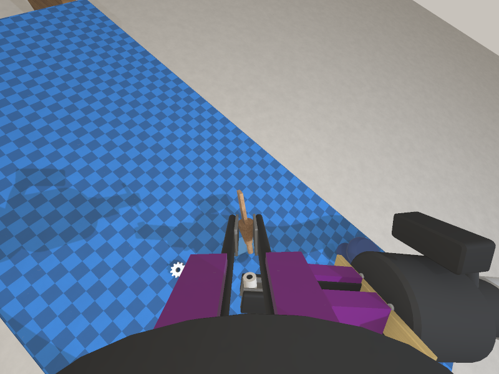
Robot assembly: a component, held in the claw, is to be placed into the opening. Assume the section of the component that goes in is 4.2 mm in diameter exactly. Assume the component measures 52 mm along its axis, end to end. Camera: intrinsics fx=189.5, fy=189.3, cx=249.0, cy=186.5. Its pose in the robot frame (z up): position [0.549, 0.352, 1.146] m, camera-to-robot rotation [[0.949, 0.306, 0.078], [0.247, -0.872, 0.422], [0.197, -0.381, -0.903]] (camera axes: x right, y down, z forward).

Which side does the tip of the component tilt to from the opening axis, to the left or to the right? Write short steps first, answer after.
Tip at [250, 252]
50 mm back along its center line: [240, 193]
If it were straight, that would be at [245, 191]
The difference has a component of 5.2 px to the left
At about 1.46 px/mm, that's 5.2 / 1.46 = 3.6 mm
Its back end leans asin(3.6 / 50) = 4° that way, so its tip points to the right
Answer: right
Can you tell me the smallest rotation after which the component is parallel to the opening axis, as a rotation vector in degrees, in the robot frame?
[-5, 1, -4]
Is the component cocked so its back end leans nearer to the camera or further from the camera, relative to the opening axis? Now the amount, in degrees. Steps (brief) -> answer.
Tip at [250, 252]
50 mm back along its center line: [240, 193]
If it were straight, that would be at [245, 191]
The difference has a component of 1.9 px nearer to the camera
At about 0.46 px/mm, that's 1.9 / 0.46 = 4.1 mm
Its back end leans asin(4.1 / 50) = 5° that way, so its tip points further from the camera
Answer: 5° nearer
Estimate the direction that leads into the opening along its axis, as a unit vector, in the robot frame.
[0.39, -0.69, -0.61]
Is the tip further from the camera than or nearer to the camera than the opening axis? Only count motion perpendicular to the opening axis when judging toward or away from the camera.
further
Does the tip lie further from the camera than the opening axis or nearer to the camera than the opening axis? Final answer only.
further
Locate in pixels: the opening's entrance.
[249, 276]
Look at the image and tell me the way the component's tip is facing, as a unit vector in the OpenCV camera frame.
[0.14, 0.92, 0.37]
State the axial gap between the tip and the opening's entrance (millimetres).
17.4
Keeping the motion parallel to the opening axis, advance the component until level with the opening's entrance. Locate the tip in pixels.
[252, 270]
